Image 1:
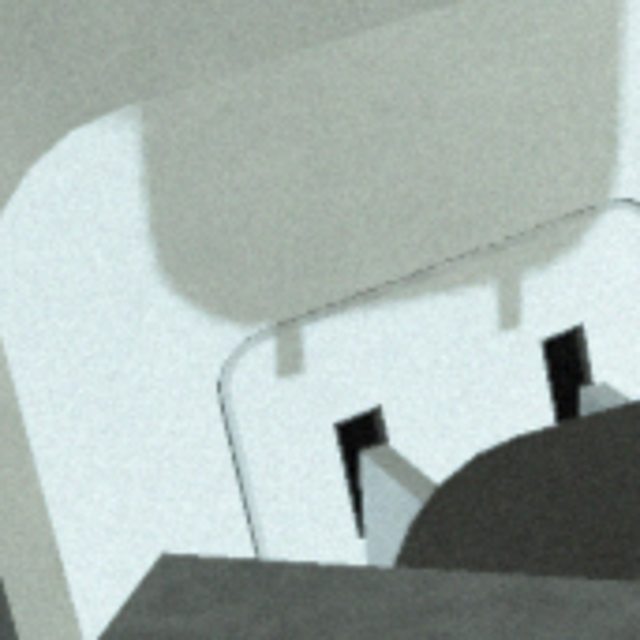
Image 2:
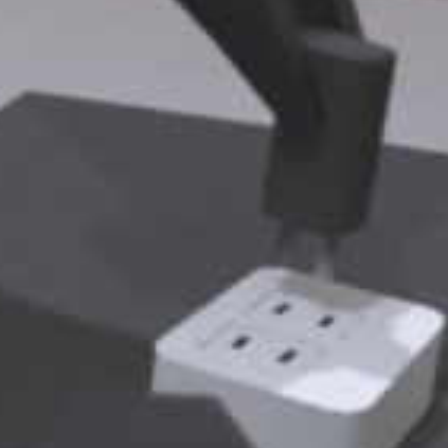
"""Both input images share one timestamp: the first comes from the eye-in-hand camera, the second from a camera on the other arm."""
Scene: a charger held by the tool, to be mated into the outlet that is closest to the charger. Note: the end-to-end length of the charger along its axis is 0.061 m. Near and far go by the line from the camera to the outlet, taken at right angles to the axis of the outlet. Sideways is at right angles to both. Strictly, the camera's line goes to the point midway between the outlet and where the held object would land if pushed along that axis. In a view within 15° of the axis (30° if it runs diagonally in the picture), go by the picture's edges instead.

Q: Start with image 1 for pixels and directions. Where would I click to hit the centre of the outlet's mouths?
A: [473, 429]
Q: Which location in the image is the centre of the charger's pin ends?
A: [485, 467]
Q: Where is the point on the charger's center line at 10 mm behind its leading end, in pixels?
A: [578, 540]
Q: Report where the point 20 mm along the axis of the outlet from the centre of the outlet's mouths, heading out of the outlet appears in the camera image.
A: [638, 582]
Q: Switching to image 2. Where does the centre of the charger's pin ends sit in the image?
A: [302, 272]
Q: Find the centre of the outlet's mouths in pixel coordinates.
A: [304, 315]
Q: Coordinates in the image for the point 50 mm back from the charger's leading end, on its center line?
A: [335, 87]
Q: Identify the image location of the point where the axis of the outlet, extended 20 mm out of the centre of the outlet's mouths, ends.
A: [313, 243]
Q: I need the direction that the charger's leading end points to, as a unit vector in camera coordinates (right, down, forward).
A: [-0.11, 0.92, 0.37]
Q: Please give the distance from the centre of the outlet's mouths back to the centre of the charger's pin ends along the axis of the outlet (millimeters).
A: 10 mm
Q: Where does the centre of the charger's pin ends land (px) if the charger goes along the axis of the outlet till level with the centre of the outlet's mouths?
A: [298, 307]
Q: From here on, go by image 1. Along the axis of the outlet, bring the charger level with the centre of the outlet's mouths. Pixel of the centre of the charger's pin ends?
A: [411, 397]
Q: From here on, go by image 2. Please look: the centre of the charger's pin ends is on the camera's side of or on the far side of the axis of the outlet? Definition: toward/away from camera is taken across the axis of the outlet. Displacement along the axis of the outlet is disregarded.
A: Far side
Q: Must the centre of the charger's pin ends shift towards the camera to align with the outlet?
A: Yes
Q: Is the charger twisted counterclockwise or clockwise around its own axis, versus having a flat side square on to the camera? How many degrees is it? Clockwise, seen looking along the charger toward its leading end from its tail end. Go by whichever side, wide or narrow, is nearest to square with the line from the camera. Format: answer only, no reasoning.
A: Clockwise, 28°
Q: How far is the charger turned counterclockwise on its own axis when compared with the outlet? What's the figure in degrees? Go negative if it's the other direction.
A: -9
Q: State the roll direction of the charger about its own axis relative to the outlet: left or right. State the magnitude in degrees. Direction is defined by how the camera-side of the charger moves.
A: Left, 9°
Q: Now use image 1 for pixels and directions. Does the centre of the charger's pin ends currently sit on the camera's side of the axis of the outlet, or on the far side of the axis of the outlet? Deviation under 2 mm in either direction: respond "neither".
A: Camera's side
